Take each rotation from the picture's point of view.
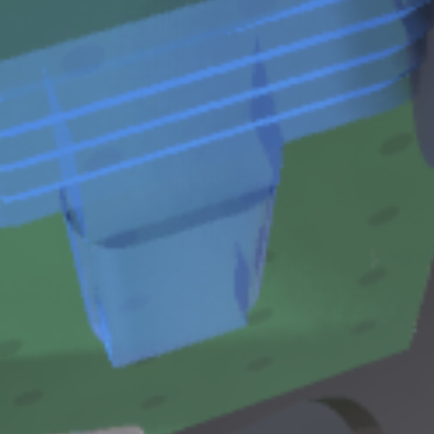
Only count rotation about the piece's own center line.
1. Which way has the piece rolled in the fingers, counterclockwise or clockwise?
counterclockwise

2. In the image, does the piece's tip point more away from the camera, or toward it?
away
